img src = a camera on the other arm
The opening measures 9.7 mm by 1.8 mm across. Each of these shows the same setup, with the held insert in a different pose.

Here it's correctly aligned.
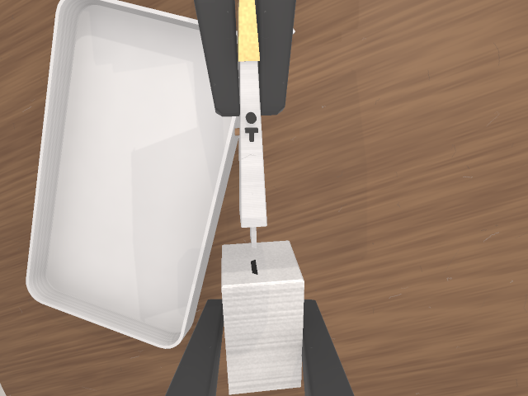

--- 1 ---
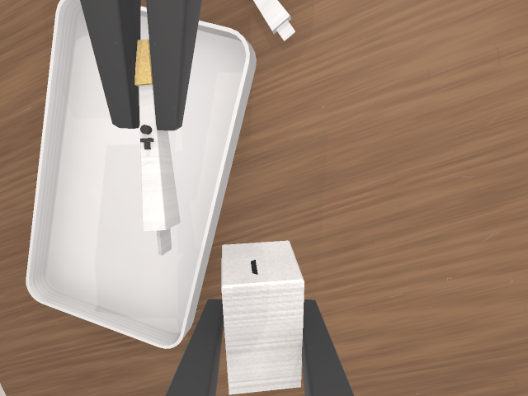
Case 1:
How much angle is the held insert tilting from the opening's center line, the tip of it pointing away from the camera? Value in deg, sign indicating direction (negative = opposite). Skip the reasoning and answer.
-16
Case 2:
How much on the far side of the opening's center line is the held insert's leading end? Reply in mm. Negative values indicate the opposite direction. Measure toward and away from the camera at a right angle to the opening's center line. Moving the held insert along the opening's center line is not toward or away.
9
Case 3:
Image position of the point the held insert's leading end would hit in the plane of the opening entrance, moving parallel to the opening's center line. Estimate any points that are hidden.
(166, 262)

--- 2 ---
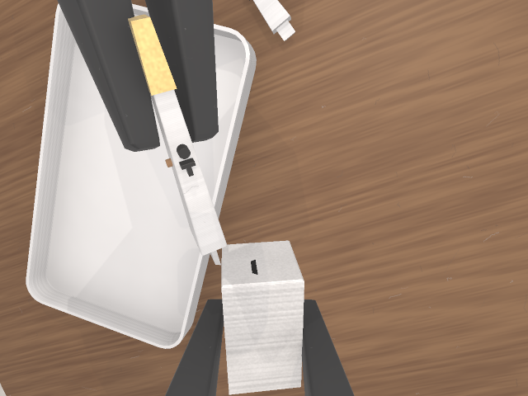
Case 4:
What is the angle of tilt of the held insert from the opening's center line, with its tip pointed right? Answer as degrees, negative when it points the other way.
9
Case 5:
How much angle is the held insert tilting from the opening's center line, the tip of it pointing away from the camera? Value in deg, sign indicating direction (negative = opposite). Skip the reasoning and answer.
14
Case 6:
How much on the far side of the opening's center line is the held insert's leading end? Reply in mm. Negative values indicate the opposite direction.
-3
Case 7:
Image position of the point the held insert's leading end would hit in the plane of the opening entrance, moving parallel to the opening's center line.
(215, 275)

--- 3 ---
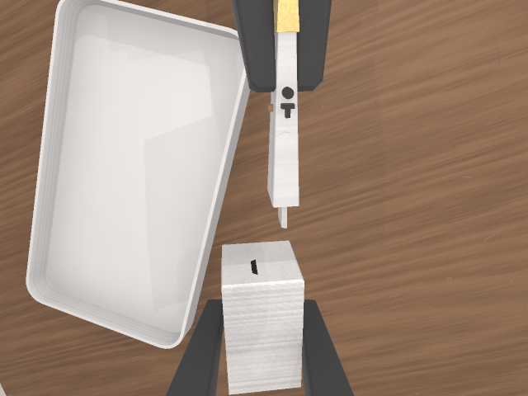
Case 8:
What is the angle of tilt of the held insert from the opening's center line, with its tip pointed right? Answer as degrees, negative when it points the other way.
0
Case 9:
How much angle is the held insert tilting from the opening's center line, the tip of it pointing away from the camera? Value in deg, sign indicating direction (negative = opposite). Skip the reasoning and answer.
3
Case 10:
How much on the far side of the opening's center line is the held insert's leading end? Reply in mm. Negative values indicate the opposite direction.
1
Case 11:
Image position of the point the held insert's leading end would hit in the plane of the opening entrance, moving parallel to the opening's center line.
(281, 265)
